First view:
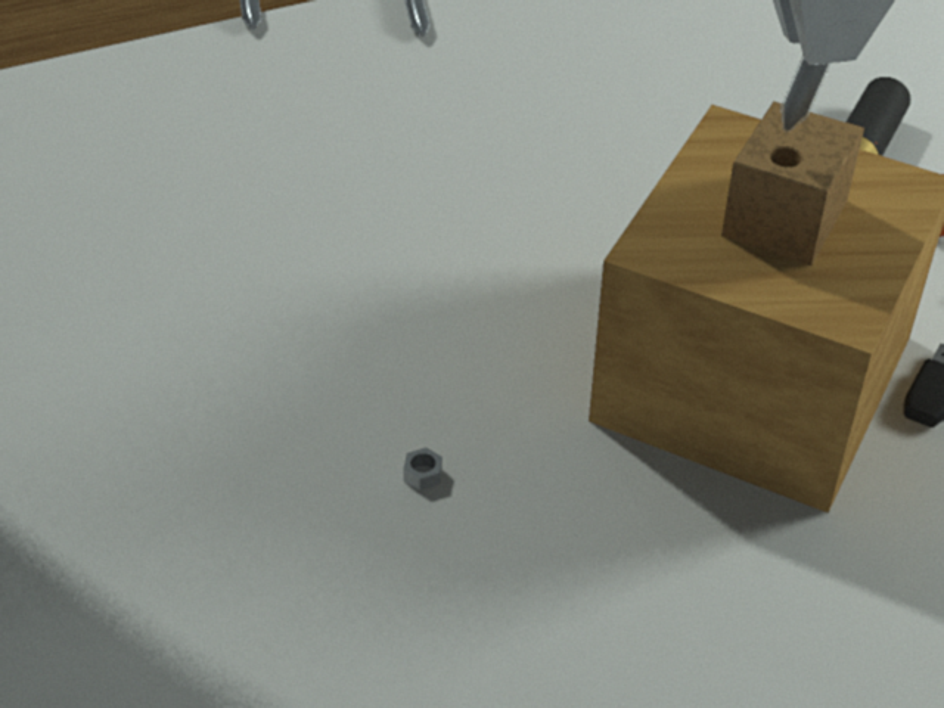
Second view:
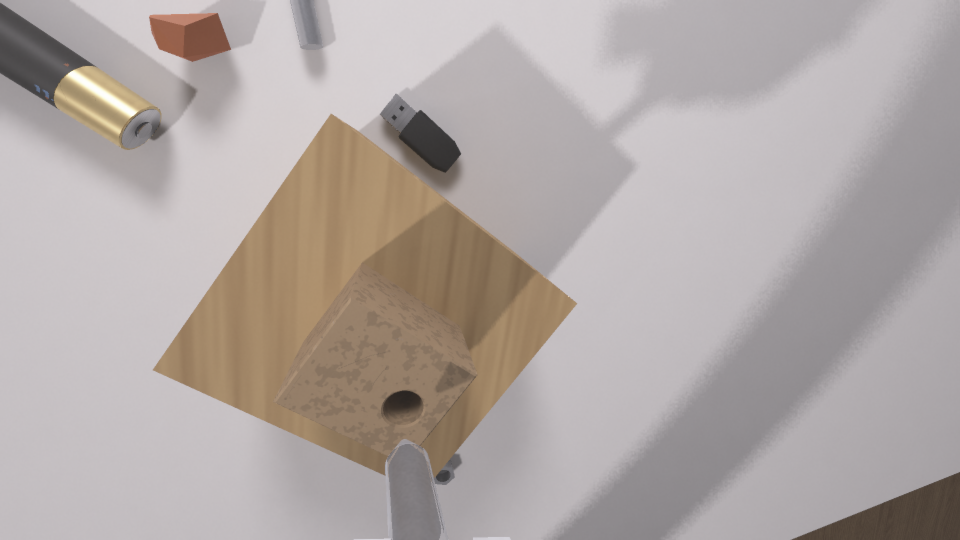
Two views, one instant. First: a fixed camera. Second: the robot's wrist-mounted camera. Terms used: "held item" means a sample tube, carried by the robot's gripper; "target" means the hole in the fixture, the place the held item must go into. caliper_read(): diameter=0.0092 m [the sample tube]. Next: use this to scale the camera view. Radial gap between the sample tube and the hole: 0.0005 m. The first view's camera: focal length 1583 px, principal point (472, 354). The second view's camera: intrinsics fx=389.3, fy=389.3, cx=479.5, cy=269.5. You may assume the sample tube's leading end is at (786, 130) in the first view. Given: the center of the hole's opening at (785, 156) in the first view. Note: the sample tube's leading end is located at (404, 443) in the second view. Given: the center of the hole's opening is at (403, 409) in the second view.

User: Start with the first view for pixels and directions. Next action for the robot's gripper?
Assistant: Tilt the sample tube's tail end 11 degrees to the left, pivoting on its tip. Shift the sample tube 1.4 mm to the right and 0.6 mm further from the camera. Then guide it straight in.
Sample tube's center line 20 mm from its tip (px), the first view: (807, 80)
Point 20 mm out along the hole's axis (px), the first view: (795, 106)
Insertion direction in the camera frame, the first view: [-0.01, 0.70, 0.71]
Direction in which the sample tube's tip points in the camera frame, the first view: [-0.19, 0.67, 0.72]
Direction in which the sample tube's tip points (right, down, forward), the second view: [-0.26, -0.10, 0.96]
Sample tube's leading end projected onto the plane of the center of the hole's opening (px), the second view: (403, 414)
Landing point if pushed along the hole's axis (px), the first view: (781, 156)
